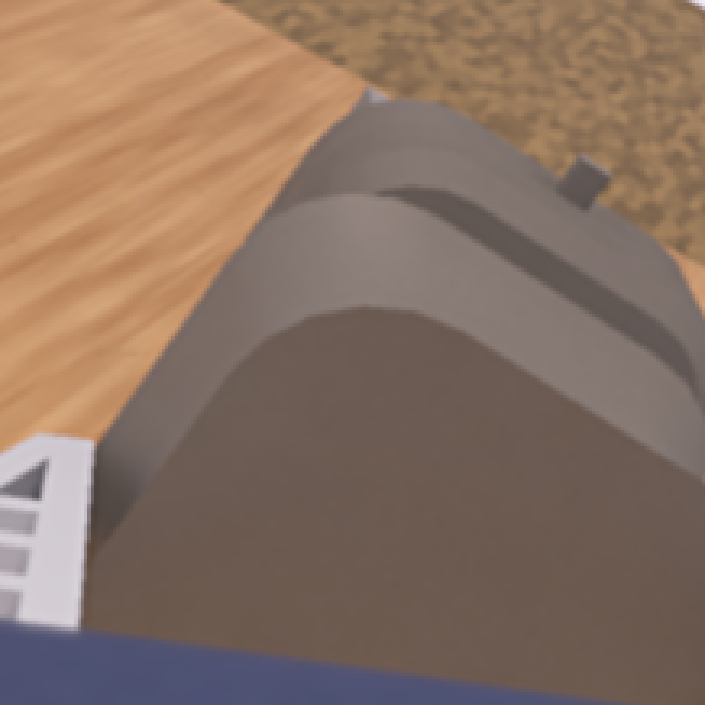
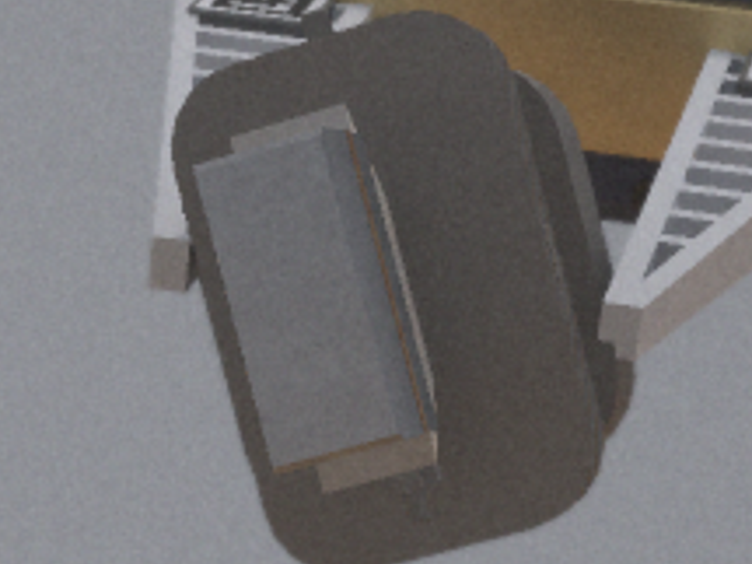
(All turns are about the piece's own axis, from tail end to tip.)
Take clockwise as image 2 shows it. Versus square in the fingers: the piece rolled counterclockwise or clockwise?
Counterclockwise
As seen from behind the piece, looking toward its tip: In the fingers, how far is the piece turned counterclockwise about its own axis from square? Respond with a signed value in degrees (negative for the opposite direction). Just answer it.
-24
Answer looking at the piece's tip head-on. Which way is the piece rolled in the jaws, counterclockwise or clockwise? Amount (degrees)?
Counterclockwise, 24°
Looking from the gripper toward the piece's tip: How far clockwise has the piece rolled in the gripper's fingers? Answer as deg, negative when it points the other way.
24
